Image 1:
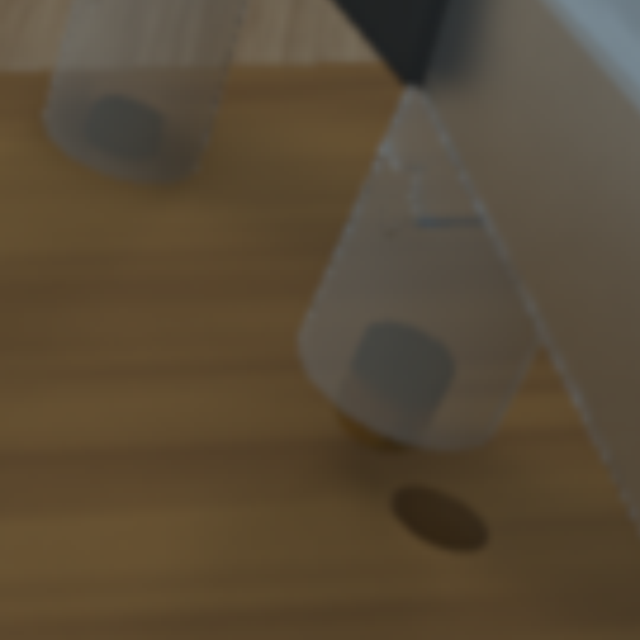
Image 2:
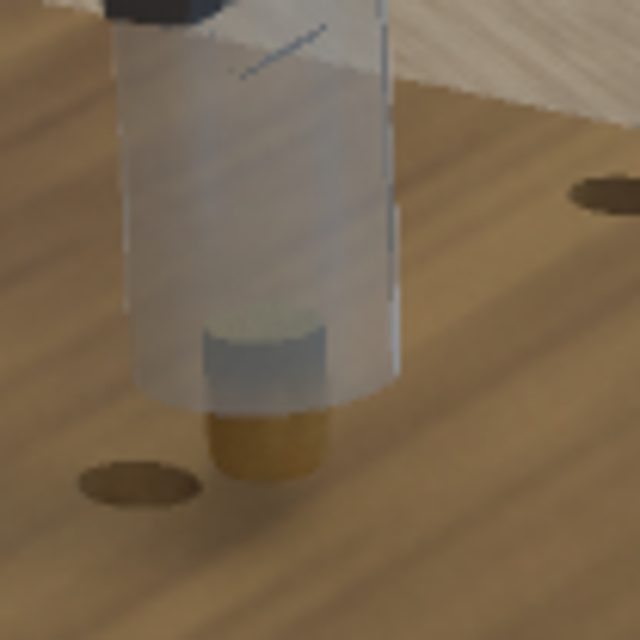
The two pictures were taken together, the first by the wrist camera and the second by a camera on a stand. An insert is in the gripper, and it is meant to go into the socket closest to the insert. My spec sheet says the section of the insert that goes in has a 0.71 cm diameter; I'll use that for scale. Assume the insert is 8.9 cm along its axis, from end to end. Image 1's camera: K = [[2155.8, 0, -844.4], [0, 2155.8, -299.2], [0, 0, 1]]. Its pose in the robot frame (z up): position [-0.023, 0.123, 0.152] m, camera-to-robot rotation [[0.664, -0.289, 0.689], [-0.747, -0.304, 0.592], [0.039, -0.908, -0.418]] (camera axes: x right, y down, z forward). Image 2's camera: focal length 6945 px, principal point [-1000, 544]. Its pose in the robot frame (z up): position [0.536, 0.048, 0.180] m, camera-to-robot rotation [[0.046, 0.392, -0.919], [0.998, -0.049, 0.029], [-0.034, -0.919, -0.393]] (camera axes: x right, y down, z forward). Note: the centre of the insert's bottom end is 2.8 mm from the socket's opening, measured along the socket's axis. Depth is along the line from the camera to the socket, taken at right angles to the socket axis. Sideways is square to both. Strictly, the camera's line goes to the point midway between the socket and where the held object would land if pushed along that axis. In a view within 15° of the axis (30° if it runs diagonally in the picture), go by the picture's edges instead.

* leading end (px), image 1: [374, 425]
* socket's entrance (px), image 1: [439, 518]
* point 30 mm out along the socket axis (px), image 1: [548, 233]
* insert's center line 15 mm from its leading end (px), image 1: [434, 300]
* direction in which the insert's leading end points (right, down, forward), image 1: [-0.05, 0.87, 0.50]
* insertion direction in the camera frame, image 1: [-0.04, 0.91, 0.42]
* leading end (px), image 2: [270, 464]
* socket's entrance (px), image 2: [138, 484]
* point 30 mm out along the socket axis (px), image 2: [154, 10]
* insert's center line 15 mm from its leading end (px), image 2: [259, 224]
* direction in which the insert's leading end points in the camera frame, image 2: [0.11, 0.93, 0.34]
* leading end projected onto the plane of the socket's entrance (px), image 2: [268, 507]
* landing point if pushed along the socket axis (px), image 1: [365, 449]
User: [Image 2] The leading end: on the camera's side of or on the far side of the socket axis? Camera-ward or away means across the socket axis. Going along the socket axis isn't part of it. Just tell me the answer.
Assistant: camera's side
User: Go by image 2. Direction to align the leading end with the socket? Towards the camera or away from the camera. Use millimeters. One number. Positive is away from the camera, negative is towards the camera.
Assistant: 2.8
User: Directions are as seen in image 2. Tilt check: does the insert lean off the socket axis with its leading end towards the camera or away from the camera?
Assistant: towards
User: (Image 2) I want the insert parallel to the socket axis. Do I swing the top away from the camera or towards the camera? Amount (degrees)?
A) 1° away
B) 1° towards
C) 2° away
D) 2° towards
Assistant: D
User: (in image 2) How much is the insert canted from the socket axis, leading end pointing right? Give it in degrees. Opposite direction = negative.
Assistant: 5
